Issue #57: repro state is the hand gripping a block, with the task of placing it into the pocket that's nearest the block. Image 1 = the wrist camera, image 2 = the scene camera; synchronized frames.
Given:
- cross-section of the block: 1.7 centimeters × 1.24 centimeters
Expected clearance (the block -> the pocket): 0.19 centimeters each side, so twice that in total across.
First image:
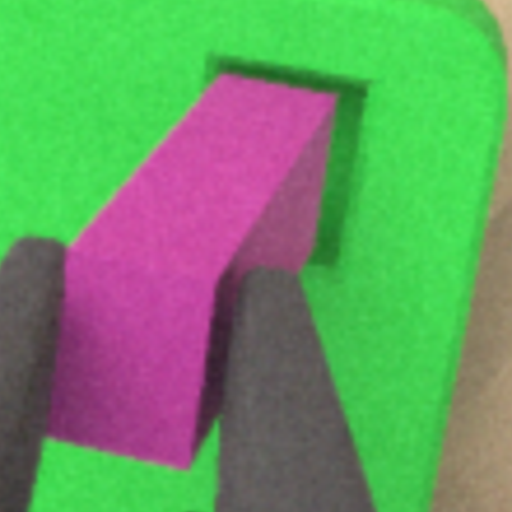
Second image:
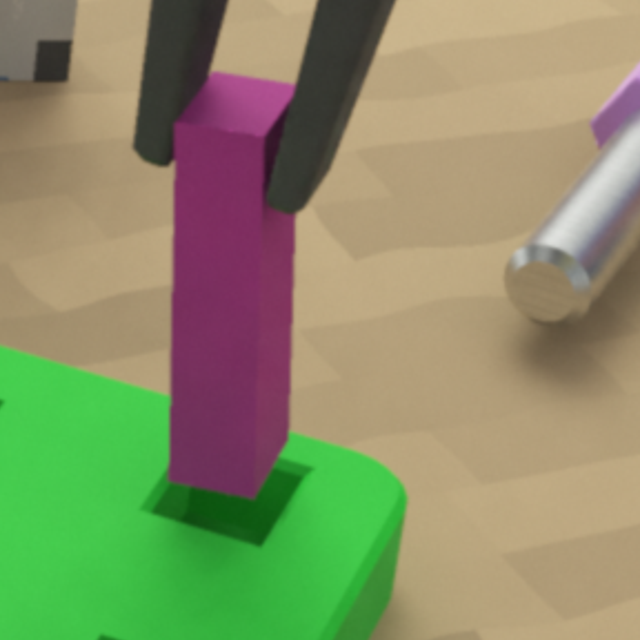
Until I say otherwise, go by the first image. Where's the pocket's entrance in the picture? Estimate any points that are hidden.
(276, 169)
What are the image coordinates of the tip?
(267, 161)
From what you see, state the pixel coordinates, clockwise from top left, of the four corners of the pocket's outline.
(216, 63), (367, 90), (335, 272), (188, 245)
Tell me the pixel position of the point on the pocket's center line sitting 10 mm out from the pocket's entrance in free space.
(267, 199)
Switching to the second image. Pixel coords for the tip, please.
(229, 460)
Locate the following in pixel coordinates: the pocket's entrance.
(228, 488)
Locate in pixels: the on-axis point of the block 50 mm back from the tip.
(237, 139)
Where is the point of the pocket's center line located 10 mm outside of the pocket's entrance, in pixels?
(237, 428)
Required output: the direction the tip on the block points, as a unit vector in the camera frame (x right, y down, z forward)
[0.03, 0.93, 0.37]
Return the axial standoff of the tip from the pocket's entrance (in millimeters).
3.3 mm
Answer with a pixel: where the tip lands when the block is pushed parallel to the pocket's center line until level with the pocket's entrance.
(226, 480)
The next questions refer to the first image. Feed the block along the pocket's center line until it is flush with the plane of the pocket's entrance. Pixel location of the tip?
(270, 151)
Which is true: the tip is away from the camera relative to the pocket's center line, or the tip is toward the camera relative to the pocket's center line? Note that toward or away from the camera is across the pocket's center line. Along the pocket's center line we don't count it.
toward
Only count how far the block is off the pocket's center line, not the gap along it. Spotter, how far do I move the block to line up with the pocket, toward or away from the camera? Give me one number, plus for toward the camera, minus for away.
-1.7 mm
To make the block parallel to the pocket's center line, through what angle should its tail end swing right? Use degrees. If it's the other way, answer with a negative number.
6
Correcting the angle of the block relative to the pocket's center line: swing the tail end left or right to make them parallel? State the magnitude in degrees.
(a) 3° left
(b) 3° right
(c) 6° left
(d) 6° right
d
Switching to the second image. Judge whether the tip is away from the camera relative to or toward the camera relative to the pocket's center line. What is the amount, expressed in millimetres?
away, 2.0 mm
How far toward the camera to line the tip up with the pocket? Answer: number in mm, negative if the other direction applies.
2.0
